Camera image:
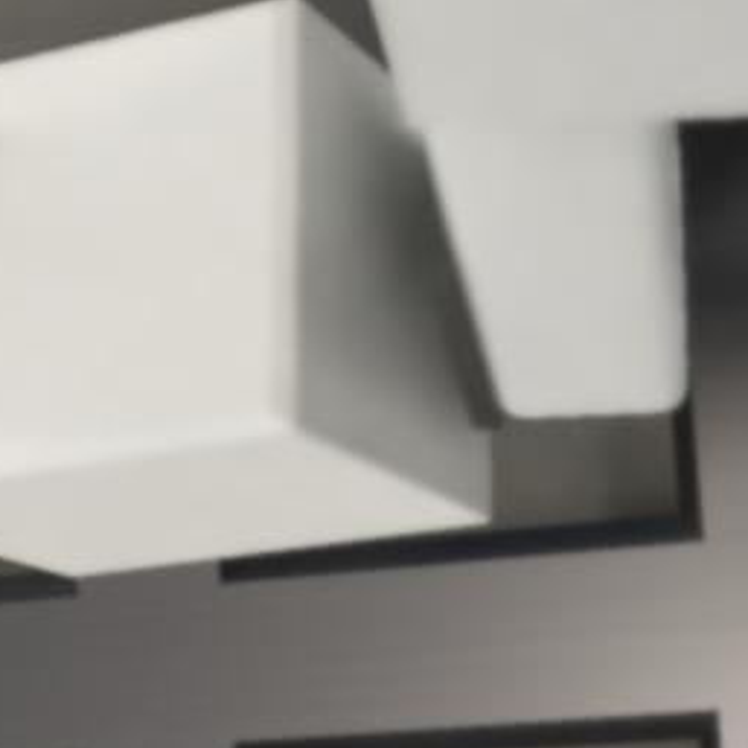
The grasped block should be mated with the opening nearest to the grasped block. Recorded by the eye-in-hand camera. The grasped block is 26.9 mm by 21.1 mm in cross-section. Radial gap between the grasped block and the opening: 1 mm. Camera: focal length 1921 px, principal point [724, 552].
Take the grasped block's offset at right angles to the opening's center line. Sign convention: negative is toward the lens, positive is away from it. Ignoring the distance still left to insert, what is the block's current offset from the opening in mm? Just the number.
3.4

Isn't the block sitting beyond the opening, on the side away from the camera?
Yes

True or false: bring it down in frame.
False

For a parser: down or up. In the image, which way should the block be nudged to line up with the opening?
up

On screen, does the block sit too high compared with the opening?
No

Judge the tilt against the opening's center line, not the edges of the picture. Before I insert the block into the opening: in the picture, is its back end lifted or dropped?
Lifted

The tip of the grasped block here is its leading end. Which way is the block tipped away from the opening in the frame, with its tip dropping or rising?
dropping

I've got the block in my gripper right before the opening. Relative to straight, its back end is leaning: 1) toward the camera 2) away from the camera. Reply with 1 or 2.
2

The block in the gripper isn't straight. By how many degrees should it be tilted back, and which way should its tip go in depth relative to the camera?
9°, tip away from the camera
